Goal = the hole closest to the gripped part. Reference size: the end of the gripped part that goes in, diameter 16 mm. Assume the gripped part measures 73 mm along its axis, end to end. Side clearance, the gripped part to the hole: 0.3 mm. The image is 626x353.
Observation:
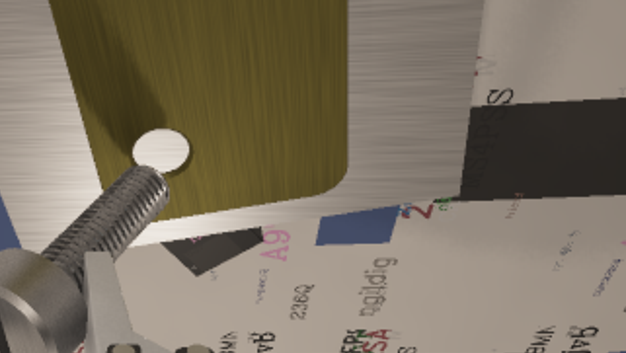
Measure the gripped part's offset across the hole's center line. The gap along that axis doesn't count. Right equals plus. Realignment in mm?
4.7 mm
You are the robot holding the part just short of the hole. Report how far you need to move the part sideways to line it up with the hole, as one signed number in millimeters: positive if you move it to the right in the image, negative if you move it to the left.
+4.7 mm
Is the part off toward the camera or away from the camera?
away from the camera
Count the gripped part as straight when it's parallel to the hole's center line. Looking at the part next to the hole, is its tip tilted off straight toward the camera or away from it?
Its tip is tilted off away from the camera.
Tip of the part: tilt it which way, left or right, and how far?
29.0° to the left
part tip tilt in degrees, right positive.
29.0
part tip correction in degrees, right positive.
-29.0
